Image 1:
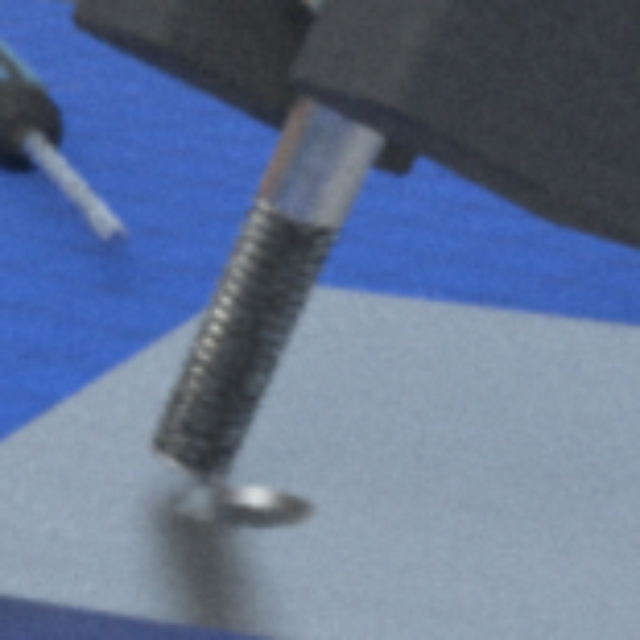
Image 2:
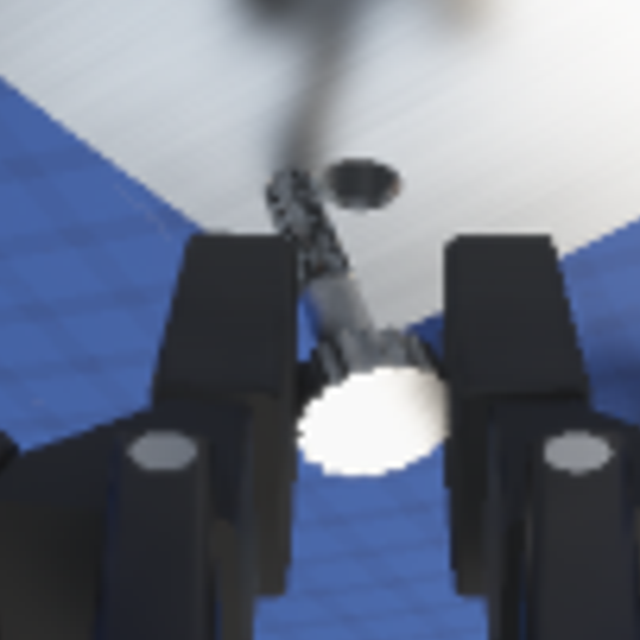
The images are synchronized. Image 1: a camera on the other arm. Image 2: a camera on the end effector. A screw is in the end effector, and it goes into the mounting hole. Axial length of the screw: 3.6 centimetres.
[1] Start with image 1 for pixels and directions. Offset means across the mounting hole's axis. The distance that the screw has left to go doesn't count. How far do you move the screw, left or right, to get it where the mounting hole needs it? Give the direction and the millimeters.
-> 4 mm right
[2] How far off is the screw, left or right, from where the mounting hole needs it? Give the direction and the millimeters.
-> 4 mm left
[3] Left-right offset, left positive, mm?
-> 4 mm
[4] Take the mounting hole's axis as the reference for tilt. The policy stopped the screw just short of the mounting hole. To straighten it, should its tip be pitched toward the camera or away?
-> Its tip should be pitched toward the camera.
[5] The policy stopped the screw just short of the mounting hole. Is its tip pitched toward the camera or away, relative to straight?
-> Its tip is pitched away from the camera.
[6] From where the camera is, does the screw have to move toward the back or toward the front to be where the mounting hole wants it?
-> front
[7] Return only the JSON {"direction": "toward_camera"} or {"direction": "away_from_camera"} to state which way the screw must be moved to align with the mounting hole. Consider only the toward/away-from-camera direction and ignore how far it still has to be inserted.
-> {"direction": "toward_camera"}
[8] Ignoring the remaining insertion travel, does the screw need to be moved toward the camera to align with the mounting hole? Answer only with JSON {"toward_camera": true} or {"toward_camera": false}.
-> {"toward_camera": true}
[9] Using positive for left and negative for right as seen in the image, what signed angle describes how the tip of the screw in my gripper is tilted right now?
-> 18.4°
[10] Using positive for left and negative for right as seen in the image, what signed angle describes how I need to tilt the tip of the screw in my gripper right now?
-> -18.4°
